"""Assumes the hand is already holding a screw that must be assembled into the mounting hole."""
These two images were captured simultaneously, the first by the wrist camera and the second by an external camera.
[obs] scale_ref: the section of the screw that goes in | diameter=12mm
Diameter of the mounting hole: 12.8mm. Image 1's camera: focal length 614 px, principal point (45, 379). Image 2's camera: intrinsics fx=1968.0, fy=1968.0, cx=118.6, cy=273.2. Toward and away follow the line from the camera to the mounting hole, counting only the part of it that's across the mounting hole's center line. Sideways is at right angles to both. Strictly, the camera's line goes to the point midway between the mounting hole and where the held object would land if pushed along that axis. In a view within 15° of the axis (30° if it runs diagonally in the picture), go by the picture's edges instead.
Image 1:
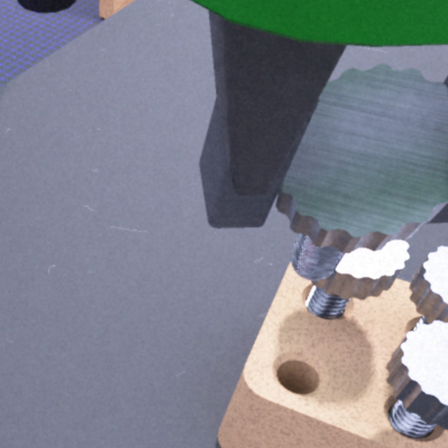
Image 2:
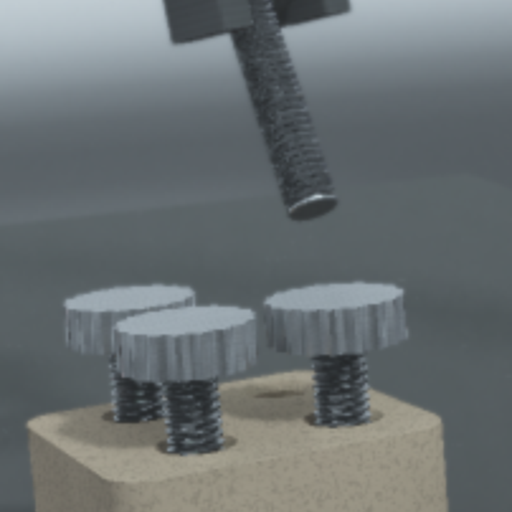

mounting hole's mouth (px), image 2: (278, 388)
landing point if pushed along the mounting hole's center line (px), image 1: (272, 350)
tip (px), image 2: (313, 209)

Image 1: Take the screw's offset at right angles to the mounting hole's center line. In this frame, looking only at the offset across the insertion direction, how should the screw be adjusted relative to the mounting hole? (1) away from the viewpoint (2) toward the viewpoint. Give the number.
2

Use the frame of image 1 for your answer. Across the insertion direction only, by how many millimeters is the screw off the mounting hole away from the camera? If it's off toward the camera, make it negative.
+4.0 mm
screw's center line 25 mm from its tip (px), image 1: (330, 227)
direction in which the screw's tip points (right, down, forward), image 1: [0.28, 0.09, 0.96]
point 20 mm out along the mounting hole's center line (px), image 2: (270, 301)
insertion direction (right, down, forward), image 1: [0.03, 0.56, 0.83]
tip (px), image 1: (314, 258)
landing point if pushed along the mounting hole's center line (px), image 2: (327, 385)
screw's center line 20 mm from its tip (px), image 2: (287, 130)
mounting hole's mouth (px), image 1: (300, 373)
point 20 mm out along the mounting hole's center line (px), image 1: (322, 332)

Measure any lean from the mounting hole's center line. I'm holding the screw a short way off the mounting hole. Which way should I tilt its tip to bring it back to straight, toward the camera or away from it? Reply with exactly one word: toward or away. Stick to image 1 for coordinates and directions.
toward

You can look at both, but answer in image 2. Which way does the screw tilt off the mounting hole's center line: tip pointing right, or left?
right
